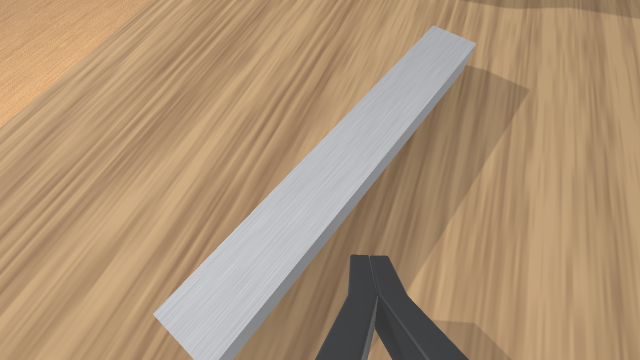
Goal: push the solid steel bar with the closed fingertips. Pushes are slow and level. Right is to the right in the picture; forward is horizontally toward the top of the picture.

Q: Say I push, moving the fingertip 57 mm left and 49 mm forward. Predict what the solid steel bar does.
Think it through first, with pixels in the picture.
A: The push goes from (368, 272) to (227, 157).
In the picture, it goes mostly left.
The center of mass is at (354, 156). Projected to the push's height, it's at (355, 150).
The push's line passes below the center of mass.
Pushing left, below the center of mass, turns it clockwise.
Answer: It slides, and turns clockwise by about 35° (seen from above).

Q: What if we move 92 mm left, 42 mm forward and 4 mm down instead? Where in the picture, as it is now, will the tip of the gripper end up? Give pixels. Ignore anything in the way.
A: (147, 176)

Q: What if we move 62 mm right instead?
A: (542, 271)

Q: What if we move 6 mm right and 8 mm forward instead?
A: (381, 250)

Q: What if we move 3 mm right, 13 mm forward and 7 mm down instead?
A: (371, 242)
